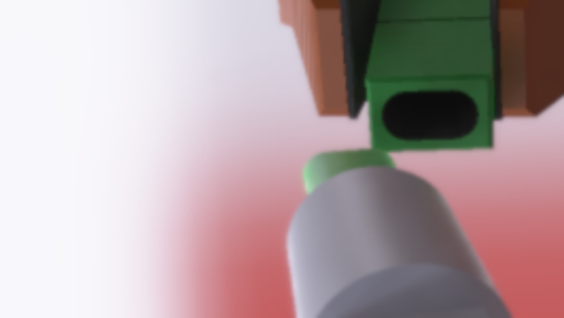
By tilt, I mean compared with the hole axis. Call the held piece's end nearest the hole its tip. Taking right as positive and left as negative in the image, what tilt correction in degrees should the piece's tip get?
12°
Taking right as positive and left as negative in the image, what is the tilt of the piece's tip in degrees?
-12°
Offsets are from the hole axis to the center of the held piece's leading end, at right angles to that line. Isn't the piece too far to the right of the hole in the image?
No
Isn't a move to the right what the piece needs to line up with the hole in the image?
Yes
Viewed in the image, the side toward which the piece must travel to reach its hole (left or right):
Right
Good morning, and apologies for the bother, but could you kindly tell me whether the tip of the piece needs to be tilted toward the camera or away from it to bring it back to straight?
Toward
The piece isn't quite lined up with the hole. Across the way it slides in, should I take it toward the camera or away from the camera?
toward
